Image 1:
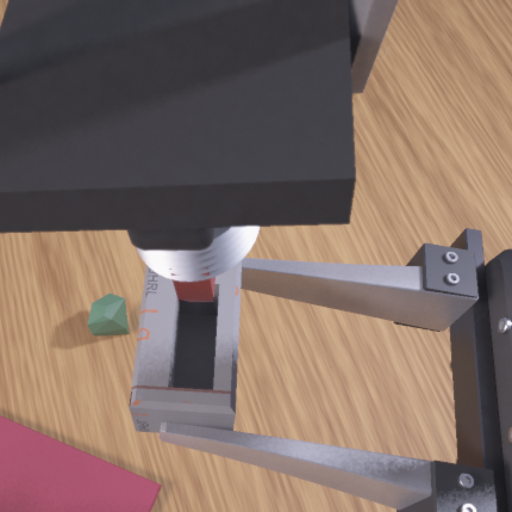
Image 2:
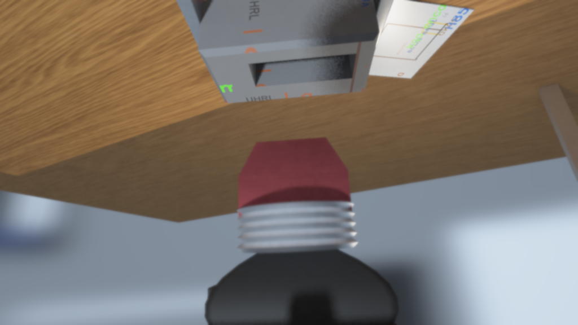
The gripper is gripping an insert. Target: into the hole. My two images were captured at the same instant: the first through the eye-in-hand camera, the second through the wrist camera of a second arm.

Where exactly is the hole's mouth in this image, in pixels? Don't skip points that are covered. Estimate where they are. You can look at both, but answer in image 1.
(194, 333)
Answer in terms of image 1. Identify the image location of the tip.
(205, 268)
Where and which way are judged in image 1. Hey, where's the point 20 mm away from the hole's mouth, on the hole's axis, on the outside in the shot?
(193, 296)
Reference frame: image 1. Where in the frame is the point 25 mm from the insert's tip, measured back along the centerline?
(191, 201)
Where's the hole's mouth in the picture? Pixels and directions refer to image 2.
(302, 71)
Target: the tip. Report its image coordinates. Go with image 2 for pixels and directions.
(291, 142)
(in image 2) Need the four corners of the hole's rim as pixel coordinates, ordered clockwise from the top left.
(248, 63), (356, 53), (352, 78), (255, 87)
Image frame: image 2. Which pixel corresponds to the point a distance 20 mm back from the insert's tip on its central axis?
(295, 213)
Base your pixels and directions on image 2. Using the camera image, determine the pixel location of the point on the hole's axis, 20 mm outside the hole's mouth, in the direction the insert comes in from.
(306, 126)
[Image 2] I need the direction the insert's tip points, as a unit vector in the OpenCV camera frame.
[-0.05, -0.97, 0.25]
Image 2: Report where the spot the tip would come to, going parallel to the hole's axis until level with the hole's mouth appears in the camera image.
(287, 67)
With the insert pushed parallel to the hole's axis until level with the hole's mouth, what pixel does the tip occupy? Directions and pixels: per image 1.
(204, 319)
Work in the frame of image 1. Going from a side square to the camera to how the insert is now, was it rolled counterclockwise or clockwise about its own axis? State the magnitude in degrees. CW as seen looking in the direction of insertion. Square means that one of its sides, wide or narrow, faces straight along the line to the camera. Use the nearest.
13 degrees clockwise
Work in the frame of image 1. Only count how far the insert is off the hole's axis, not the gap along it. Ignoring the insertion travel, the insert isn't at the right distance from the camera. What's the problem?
It's too far from the camera.
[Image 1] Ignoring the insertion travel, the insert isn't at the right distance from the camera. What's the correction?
Bring it closer to the camera.
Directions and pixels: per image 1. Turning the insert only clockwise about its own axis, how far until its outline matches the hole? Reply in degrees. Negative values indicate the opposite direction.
-1
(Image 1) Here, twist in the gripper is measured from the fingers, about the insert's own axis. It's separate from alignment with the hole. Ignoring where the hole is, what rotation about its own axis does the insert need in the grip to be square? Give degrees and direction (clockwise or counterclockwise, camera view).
8° counterclockwise
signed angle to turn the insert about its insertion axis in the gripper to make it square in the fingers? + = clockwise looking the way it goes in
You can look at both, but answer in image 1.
-8°
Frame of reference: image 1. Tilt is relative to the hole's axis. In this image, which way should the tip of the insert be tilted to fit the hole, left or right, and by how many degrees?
Left, 7 degrees
